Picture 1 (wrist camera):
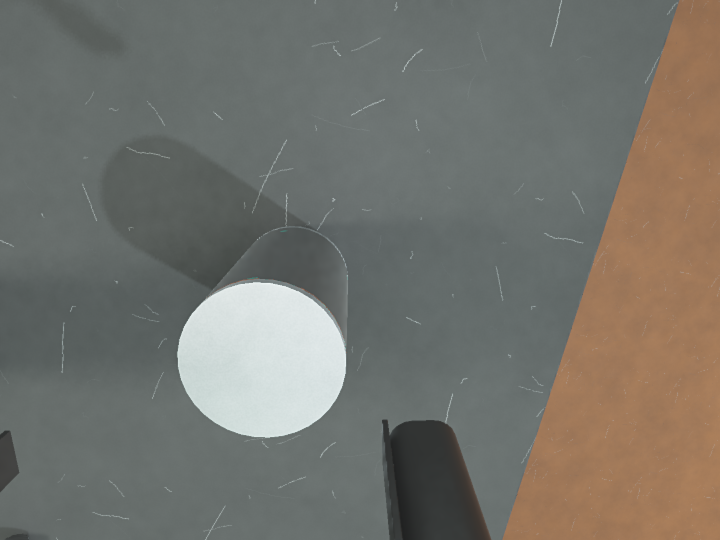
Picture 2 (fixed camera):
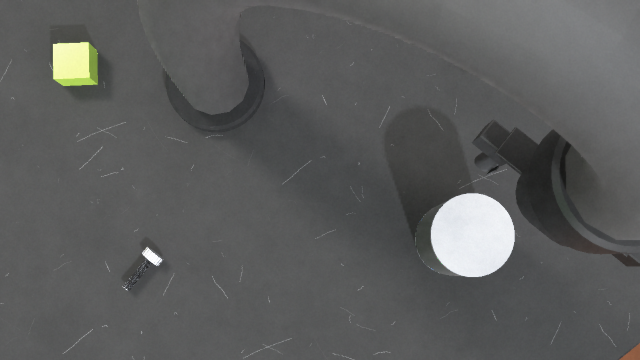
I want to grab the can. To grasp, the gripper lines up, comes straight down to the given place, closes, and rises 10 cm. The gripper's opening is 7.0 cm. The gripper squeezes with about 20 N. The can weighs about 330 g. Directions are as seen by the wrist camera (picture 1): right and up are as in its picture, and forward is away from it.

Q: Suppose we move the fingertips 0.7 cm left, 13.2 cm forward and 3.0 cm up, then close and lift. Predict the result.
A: It slips out as the fingers close.

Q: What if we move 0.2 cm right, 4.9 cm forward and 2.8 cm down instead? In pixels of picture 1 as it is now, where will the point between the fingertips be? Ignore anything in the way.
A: [260, 486]

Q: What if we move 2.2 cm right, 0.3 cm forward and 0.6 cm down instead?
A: [317, 472]

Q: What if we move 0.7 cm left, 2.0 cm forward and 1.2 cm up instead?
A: [194, 364]

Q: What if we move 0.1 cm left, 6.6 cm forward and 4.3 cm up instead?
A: [261, 241]

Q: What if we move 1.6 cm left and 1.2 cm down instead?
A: [113, 508]

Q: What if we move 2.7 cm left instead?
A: [60, 445]
